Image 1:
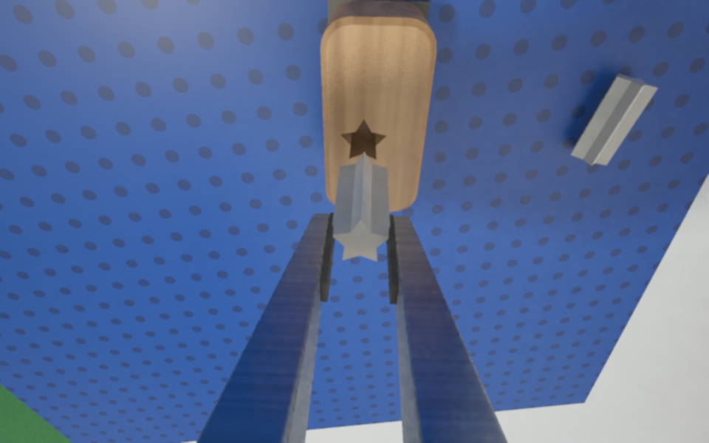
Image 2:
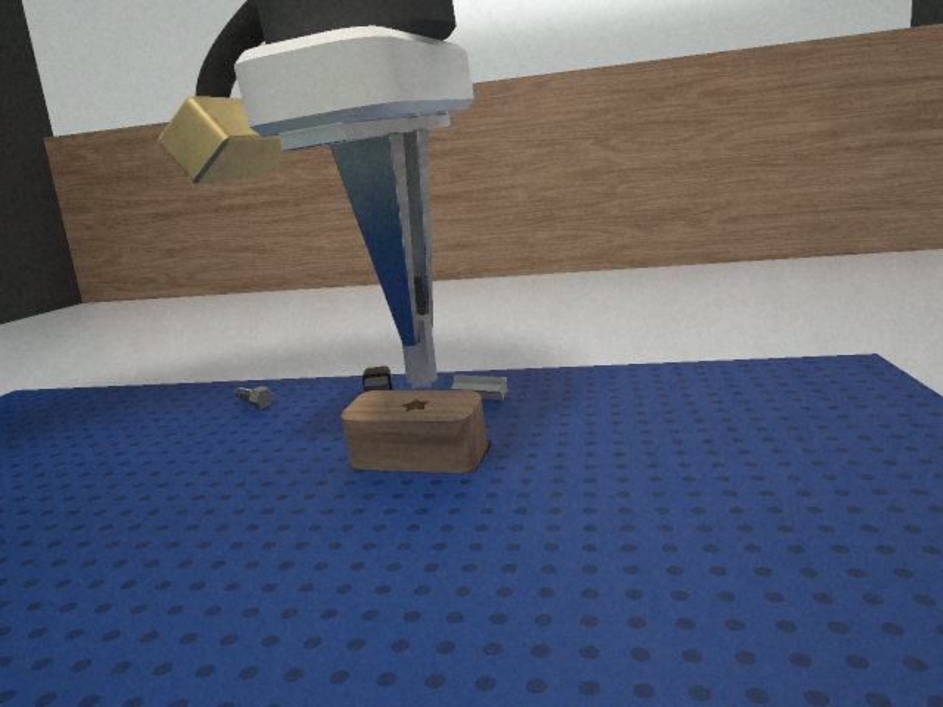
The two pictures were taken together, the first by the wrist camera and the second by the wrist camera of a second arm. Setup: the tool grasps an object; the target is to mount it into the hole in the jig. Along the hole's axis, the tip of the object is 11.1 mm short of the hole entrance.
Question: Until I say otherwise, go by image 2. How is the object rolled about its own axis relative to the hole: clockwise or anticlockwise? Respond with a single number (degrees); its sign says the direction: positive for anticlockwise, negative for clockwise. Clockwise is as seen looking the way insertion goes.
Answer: 0
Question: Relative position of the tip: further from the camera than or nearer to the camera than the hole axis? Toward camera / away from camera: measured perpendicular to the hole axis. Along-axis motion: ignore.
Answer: Nearer
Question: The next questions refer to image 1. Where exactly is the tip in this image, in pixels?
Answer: (363, 173)
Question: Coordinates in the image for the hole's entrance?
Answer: (363, 142)
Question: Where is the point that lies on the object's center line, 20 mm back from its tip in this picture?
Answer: (361, 214)
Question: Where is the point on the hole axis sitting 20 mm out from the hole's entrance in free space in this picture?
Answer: (362, 174)
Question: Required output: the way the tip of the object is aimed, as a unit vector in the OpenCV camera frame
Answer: [0.04, -0.64, 0.77]
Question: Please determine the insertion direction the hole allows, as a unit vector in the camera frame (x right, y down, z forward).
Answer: [0.03, -0.61, 0.79]
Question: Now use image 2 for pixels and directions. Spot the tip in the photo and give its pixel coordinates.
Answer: (422, 382)
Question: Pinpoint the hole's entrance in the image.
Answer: (415, 405)
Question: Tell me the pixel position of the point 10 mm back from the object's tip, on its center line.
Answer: (419, 362)
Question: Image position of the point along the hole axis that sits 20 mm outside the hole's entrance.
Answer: (409, 364)
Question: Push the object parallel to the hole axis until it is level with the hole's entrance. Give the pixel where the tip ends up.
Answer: (425, 405)
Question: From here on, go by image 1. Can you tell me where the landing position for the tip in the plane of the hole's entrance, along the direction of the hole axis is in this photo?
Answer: (364, 155)
